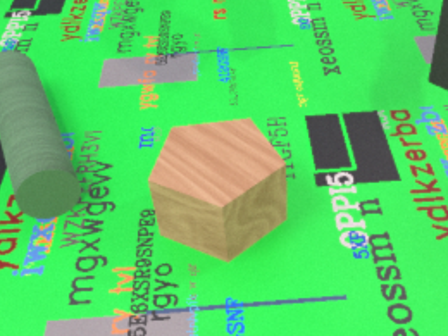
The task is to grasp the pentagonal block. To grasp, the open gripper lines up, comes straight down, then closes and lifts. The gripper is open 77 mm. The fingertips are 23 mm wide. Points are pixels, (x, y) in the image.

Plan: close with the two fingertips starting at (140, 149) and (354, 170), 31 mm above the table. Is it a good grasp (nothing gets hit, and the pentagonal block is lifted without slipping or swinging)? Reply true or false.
false
